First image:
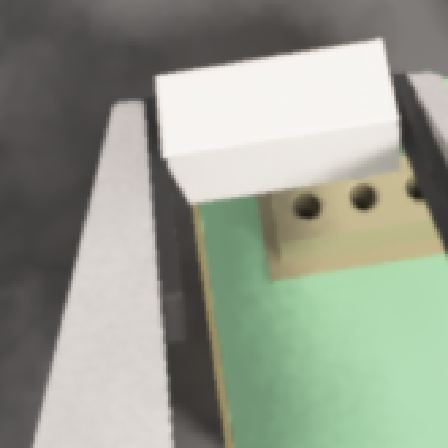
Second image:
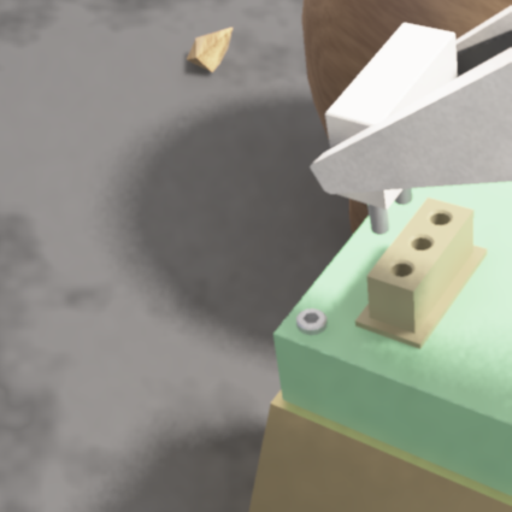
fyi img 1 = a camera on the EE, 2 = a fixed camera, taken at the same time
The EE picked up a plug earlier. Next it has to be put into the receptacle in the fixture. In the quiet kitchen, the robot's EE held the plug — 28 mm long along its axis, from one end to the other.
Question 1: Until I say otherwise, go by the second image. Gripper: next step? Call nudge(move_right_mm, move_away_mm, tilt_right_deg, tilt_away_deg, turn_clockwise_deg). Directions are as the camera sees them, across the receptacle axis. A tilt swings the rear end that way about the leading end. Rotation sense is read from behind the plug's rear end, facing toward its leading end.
nudge(2.9, 9.3, 2, 4, -2)
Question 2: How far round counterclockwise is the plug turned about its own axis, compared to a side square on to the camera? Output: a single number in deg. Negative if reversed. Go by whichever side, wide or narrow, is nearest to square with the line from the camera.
-32
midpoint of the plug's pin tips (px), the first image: (296, 176)
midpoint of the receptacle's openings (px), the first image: (362, 195)
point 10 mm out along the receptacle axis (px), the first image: (365, 173)
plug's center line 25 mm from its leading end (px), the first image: (276, 107)
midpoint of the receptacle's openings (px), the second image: (421, 242)
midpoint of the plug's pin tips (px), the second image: (403, 198)
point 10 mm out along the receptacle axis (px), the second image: (420, 202)
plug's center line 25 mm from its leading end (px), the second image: (392, 88)
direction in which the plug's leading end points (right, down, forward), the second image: [0.28, 0.71, 0.65]
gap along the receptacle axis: 18.7 mm
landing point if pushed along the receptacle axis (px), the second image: (406, 276)
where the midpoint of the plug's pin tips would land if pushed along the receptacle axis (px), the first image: (297, 218)
